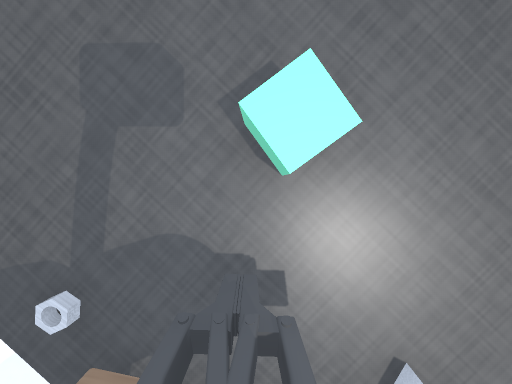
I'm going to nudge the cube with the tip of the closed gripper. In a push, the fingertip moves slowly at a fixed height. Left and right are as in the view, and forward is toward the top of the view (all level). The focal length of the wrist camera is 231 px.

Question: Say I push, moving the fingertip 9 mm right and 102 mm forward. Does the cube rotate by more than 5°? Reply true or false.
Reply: true
